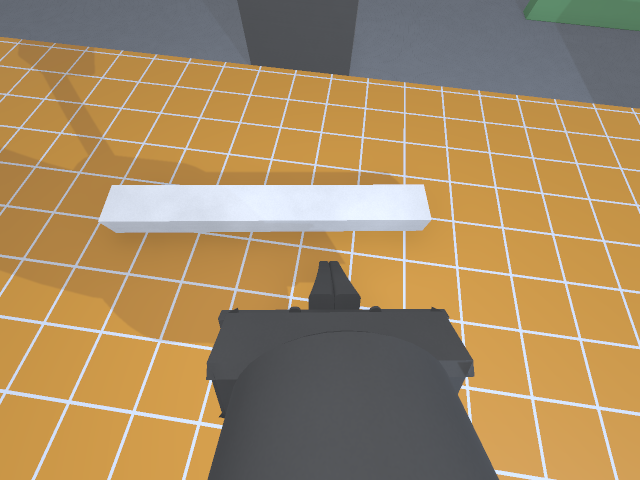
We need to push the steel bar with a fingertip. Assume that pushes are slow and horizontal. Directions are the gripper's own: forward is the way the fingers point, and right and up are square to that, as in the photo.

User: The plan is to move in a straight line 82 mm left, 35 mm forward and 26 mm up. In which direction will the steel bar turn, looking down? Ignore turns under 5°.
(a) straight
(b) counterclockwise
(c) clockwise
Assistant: c

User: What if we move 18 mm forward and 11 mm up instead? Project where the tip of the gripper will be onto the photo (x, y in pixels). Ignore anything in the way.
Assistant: (327, 235)

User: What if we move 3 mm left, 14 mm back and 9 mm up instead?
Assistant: (325, 265)
